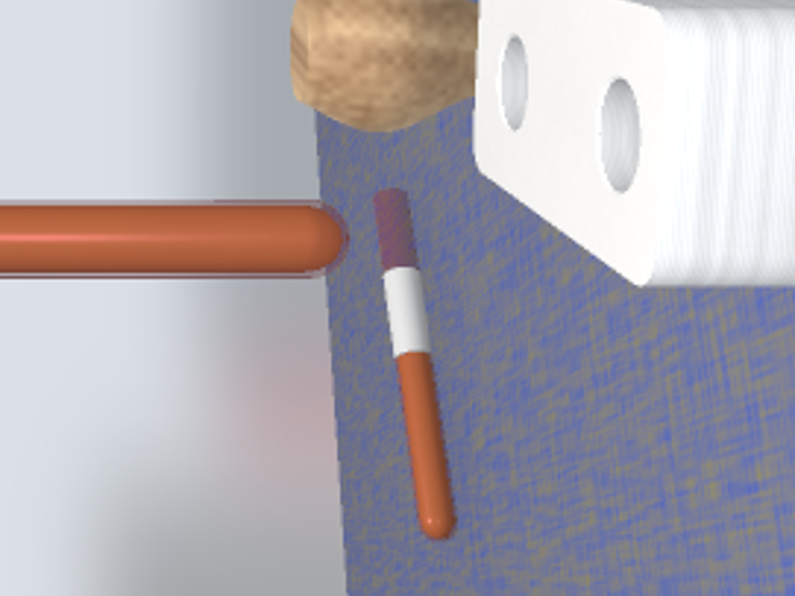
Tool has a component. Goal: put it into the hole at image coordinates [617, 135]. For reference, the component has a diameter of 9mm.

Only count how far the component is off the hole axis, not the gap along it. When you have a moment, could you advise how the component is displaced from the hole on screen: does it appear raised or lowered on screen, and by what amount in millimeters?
Lowered, 10.9 mm

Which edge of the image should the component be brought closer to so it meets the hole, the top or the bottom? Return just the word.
top

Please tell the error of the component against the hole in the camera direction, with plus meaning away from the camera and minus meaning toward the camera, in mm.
+25.0 mm
